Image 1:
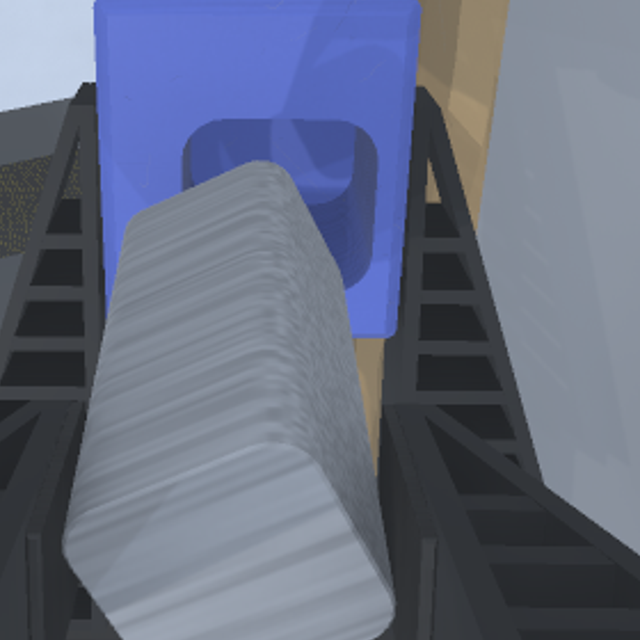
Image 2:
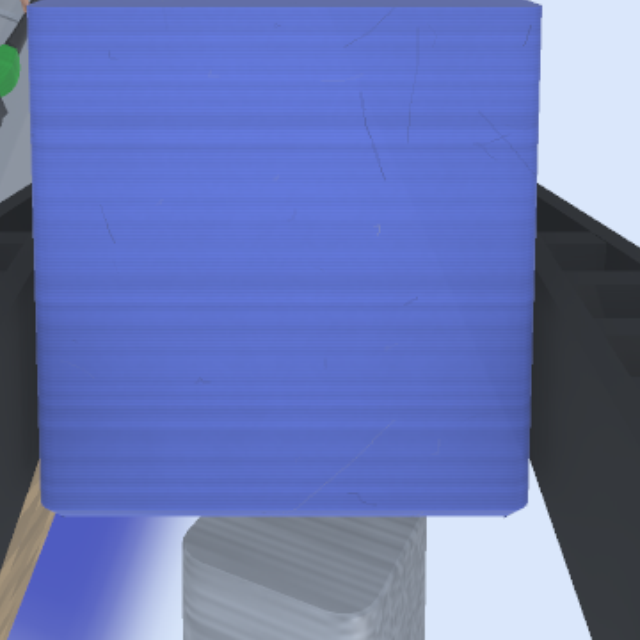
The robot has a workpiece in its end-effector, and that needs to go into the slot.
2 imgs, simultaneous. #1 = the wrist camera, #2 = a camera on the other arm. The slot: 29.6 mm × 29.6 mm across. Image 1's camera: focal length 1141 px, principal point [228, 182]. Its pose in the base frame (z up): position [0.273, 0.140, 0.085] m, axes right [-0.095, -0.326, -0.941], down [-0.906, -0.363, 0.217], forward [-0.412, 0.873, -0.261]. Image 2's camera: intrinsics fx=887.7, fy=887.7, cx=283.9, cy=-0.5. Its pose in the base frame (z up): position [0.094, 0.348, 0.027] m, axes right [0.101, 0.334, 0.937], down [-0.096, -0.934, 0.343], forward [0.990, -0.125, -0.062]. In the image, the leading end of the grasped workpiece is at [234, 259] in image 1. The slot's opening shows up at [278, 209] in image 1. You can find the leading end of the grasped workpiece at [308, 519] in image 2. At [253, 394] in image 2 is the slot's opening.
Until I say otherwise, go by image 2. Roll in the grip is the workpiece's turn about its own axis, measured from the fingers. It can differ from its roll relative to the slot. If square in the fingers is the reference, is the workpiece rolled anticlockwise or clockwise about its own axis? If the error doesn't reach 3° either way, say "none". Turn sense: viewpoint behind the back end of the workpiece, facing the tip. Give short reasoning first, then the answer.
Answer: Across its tip, its midline runs from [221, 490] to [404, 552]
Square in the fingers, that would run from [207, 519] to [409, 519]
So it's rolled about 27° anticlockwise
=> anticlockwise
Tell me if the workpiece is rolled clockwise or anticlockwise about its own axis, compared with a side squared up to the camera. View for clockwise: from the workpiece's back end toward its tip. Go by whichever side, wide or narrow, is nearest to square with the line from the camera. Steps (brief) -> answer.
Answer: Across its tip, its midline runs from [221, 490] to [404, 552]
Square to the camera, that would run from [207, 517] to [409, 521]
So it's rolled about 25° anticlockwise
=> anticlockwise
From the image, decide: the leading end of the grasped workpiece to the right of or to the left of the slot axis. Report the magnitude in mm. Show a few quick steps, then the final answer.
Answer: Tip at [308, 519], slot at [253, 394]
Gap along the axis ≈ 16.4 mm
Pushed straight in, it lands at [308, 393]
Its miss has a component of 54.9 px to the right
Scale that way ≈ 8.16 px/mm
Offset = 54.9 / 8.16 = 6.7 mm
=> 6.7 mm right
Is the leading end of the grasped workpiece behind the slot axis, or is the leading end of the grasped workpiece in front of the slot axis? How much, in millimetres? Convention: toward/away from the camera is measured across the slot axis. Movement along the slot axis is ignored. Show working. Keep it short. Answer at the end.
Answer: Image 2: tip at [308, 519], slot at [253, 394]
Image 1: tip at [234, 259], slot at [278, 209]
Let g be the gap along the axis, d the offset away from image 2's camera, and s the offset to the right in image 2
s ≈ 6.7 mm
In image 2 it looks 14.4 mm out along the axis: 0.87 g - 0.49 d + 0.02 s = 14.4
In image 1 it looks 6.5 mm out along the axis: 0.44 g - 0.9 d - 0.08 s = 6.5
Solving: g = 16.6 mm, d = 0.3 mm
=> 0.3 mm behind
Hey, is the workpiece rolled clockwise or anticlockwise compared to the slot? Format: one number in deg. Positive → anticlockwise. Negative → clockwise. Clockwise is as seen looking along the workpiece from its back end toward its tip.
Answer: 27
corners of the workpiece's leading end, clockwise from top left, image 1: [112, 222], [276, 148], [352, 294], [195, 360]
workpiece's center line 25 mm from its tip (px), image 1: [233, 358]
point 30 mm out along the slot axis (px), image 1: [285, 310]
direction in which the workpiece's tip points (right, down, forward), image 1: [0.01, -0.41, 0.91]
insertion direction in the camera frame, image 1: [0.01, -0.41, 0.91]
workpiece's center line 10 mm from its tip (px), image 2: [307, 594]
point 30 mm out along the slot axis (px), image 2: [254, 621]
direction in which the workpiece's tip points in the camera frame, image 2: [0.00, -1.00, -0.10]
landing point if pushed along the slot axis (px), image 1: [234, 208]
